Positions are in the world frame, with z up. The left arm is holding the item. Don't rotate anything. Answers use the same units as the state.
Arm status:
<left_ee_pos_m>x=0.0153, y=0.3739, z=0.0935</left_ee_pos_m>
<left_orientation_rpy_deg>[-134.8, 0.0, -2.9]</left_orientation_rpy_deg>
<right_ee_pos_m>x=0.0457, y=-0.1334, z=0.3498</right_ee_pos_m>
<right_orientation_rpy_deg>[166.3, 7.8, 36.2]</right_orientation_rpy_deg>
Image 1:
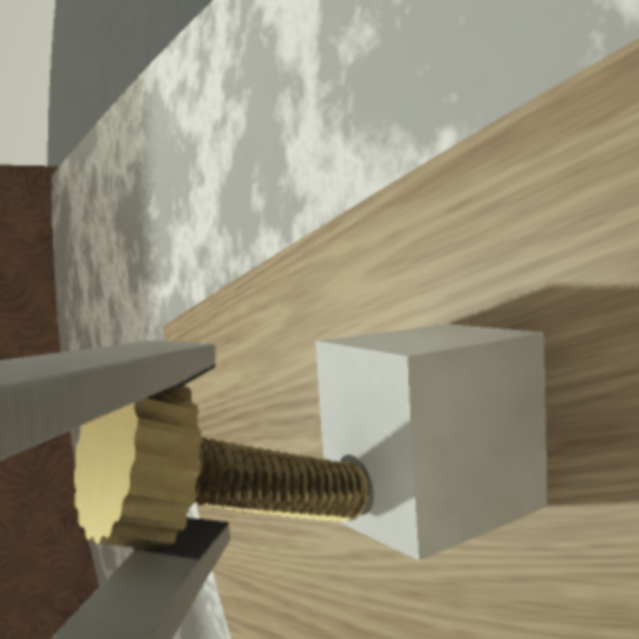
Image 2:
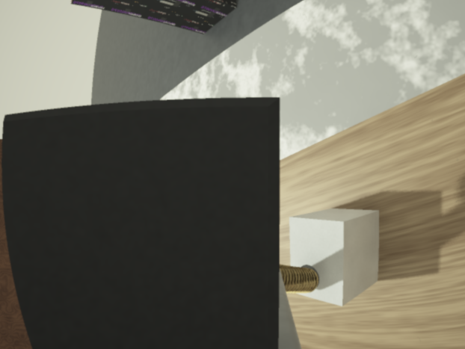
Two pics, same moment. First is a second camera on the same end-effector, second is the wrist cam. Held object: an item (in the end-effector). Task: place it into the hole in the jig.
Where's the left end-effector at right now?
x=0.0153, y=0.3739, z=0.0935
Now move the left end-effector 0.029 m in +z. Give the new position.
x=0.0153, y=0.3739, z=0.1225
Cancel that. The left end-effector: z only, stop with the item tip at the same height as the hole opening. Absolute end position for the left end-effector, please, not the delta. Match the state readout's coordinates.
x=0.0153, y=0.3739, z=0.0909
